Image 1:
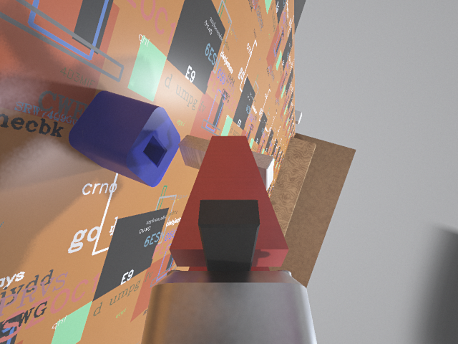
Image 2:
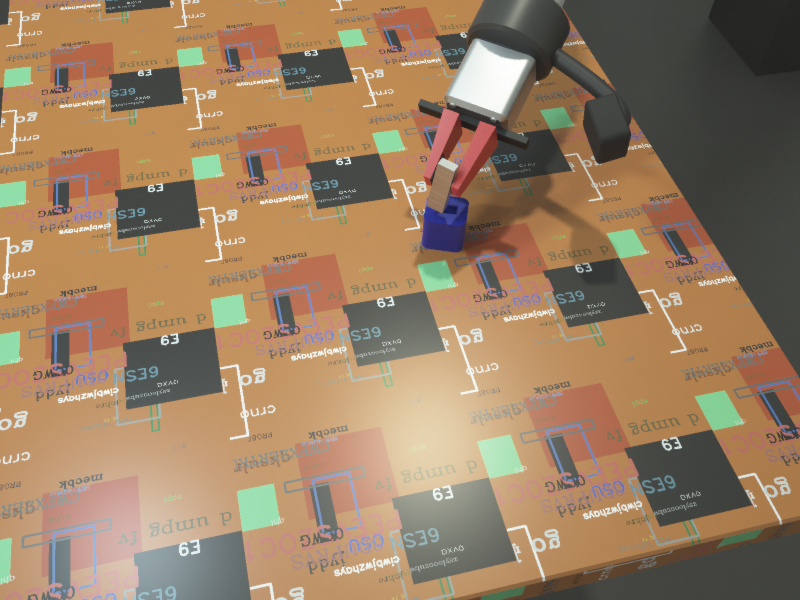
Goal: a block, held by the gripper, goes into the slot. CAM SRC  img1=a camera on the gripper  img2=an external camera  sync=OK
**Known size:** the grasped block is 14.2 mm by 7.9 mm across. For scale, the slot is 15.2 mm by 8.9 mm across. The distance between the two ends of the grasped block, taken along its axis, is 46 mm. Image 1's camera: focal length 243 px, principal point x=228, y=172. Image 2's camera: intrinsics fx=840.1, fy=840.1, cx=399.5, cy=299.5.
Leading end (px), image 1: x=185, y=150
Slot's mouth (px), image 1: x=156, y=151
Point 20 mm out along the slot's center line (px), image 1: x=192, y=164
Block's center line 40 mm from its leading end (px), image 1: x=258, y=170
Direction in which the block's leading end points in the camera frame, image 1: [-0.88, -0.27, 0.39]
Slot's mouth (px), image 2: x=447, y=208
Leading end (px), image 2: x=436, y=206
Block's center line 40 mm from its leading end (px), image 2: x=446, y=169
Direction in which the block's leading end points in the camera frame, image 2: [-0.17, 0.60, 0.78]
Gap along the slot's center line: 9.0 mm
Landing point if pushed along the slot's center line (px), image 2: x=435, y=215
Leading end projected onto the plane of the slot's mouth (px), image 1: x=170, y=144
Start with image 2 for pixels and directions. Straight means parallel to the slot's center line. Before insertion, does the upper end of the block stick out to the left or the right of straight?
right
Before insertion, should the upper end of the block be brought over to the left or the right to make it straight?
left
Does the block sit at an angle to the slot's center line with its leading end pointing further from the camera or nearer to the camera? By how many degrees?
0°
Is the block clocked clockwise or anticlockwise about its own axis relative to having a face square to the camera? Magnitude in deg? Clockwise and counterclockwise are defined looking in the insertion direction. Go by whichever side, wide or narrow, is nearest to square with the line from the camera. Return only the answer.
Clockwise, 14°
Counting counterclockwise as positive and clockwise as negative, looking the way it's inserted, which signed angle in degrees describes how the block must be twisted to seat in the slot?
19°
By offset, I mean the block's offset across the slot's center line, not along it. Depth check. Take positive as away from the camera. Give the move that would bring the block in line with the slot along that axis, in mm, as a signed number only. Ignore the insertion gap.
+8.3
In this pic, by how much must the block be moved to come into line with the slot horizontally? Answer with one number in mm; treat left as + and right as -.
-8.9 mm
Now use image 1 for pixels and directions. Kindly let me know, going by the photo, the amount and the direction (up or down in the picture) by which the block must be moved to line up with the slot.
Down, 5.4 mm
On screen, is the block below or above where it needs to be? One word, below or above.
above
